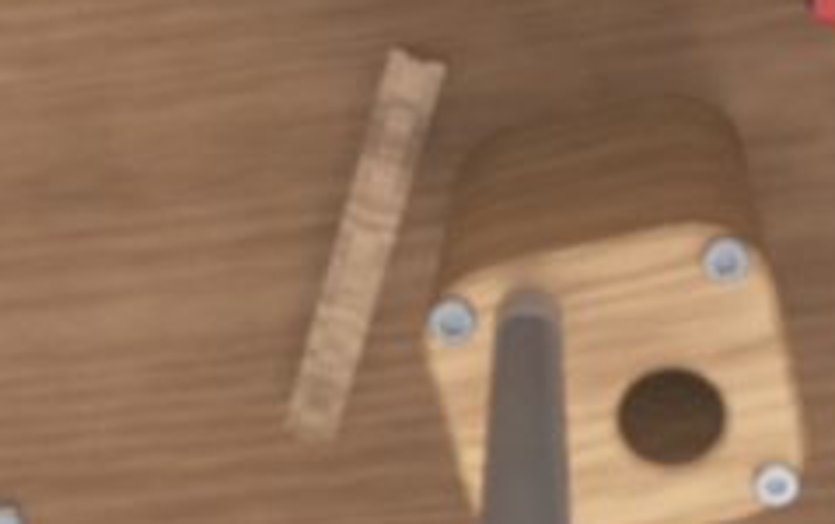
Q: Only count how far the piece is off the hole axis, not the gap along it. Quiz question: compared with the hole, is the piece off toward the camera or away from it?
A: Toward it

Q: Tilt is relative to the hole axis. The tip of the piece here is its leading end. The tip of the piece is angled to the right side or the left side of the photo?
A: It is angled to the left side.

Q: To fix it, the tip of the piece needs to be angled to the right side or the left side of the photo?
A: It needs to be angled to the right side.

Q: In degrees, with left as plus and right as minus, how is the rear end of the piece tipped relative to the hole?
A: -2°

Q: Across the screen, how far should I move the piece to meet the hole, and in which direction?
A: 19.0 mm to the right

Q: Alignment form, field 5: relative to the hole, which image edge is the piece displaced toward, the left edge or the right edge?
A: Left edge

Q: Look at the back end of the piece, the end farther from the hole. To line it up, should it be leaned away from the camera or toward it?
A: Away

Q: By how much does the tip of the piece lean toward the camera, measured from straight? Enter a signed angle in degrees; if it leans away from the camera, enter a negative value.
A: -7°
